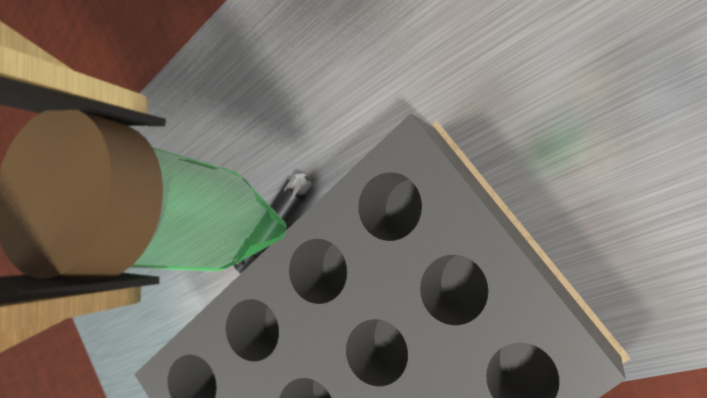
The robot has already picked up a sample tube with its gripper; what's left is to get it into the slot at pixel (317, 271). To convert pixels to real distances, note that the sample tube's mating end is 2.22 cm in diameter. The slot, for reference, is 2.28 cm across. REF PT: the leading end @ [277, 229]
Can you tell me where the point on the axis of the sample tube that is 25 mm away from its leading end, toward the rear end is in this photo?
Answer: [197, 216]

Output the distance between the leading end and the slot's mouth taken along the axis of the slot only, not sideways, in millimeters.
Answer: 46.4

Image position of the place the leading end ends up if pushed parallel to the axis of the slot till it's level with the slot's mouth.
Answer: [359, 229]

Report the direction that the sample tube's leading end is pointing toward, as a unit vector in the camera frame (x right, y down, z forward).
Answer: [0.35, 0.09, 0.93]

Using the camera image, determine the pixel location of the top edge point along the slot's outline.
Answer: [314, 238]

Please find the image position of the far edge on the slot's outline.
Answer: [289, 273]

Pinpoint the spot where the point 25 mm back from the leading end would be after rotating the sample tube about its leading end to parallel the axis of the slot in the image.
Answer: [204, 229]

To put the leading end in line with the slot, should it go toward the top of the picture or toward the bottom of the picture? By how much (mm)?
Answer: 13.1 mm down

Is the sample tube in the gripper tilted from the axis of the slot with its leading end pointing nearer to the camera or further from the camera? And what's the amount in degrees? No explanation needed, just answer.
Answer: 3.6° nearer

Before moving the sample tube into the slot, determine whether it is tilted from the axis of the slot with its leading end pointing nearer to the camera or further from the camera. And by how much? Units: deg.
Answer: 3.6° nearer

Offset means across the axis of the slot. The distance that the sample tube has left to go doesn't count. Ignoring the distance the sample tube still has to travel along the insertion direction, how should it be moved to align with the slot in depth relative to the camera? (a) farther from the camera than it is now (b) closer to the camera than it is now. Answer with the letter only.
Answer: a

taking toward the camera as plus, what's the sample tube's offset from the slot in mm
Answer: +17.2 mm

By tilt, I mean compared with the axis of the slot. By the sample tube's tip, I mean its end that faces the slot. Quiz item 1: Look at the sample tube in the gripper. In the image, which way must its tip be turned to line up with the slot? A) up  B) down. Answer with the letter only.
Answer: A

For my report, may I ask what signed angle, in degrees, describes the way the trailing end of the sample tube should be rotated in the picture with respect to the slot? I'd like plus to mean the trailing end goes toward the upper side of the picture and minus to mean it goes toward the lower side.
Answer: -6.6°

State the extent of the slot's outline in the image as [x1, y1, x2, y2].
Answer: [289, 238, 347, 304]
